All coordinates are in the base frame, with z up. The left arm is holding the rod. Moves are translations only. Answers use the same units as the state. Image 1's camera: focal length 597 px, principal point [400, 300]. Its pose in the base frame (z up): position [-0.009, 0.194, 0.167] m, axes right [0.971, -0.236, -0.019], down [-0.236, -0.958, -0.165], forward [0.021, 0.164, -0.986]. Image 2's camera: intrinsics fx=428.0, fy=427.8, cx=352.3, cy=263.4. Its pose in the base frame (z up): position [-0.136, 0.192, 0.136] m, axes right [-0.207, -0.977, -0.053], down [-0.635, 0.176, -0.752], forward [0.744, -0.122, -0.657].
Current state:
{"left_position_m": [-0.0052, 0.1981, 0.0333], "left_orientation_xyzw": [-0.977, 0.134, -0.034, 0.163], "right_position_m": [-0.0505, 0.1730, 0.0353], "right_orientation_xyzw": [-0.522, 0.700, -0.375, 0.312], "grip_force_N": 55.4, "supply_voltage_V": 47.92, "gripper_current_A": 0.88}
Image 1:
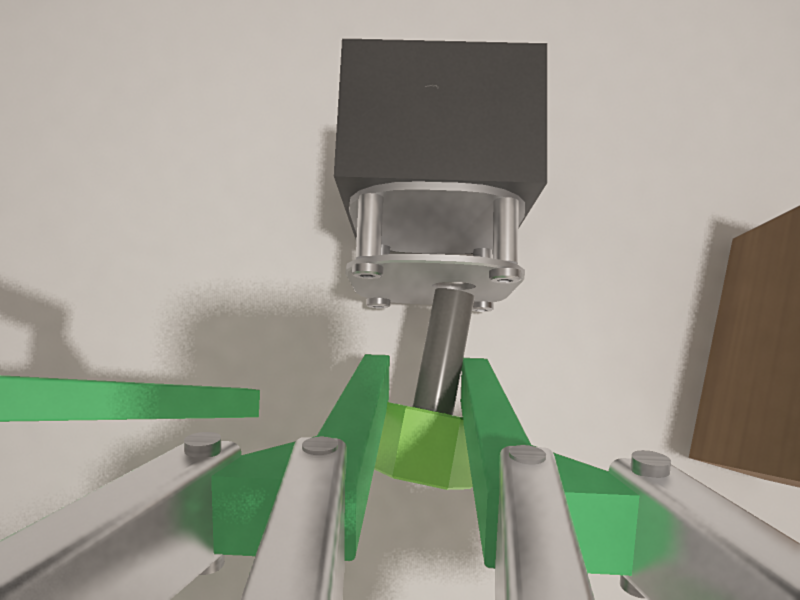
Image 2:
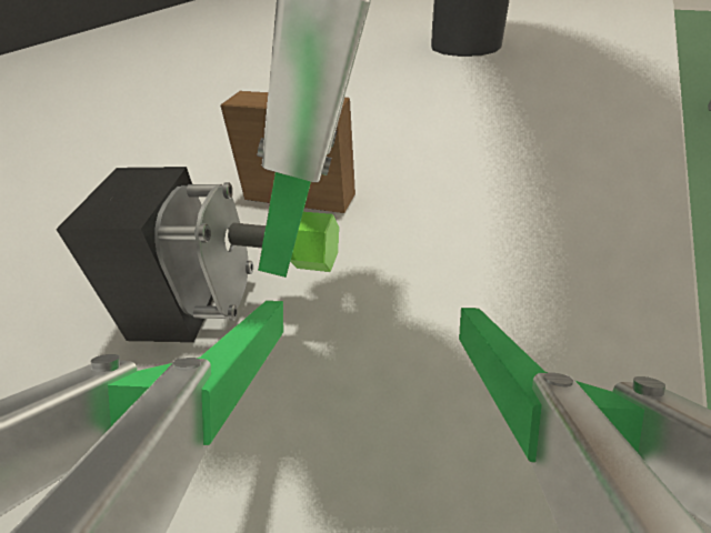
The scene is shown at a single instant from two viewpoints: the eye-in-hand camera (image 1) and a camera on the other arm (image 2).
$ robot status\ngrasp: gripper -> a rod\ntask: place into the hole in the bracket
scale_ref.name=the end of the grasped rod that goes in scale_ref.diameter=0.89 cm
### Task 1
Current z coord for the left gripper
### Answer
0.0333 m
